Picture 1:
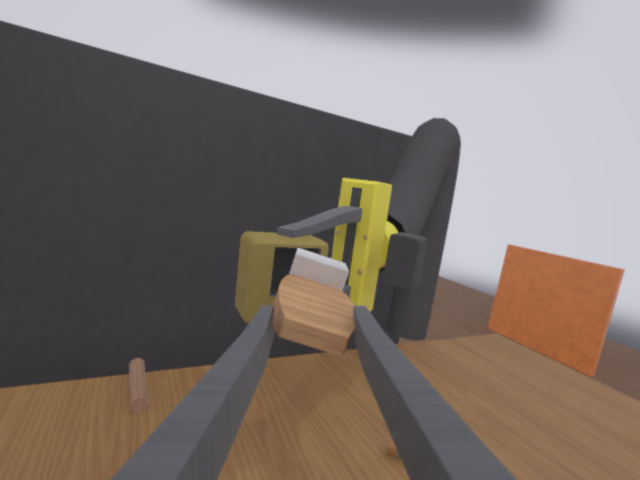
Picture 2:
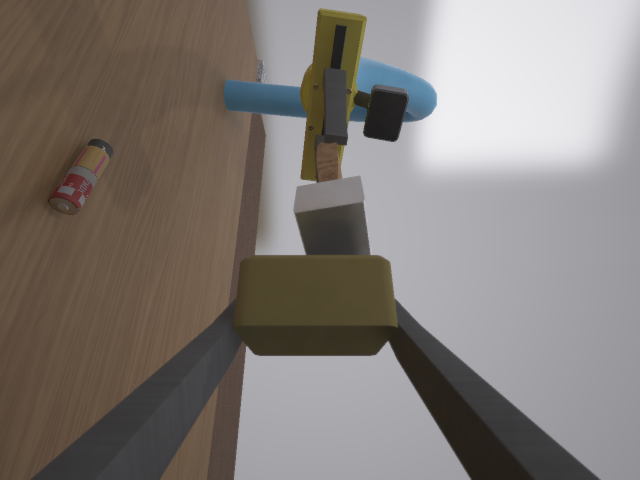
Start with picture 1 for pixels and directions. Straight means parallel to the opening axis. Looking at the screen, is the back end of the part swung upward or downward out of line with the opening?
upward
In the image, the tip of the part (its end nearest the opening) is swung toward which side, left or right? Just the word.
right
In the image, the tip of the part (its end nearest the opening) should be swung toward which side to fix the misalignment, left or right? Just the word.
left
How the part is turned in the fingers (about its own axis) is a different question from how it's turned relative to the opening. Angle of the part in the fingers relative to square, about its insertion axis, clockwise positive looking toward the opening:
+18°
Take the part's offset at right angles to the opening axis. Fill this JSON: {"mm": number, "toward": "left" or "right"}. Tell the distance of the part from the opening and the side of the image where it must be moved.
{"mm": 4, "toward": "left"}
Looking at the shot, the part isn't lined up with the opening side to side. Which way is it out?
Right
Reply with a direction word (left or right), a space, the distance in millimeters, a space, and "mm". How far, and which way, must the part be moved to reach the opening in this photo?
left 4 mm
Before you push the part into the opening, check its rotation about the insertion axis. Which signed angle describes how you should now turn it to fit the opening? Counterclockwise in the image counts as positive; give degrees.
+12°
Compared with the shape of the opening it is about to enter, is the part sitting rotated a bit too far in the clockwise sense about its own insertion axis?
Yes
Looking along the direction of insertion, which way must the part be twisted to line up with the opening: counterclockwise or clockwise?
counterclockwise
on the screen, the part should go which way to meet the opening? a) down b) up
a
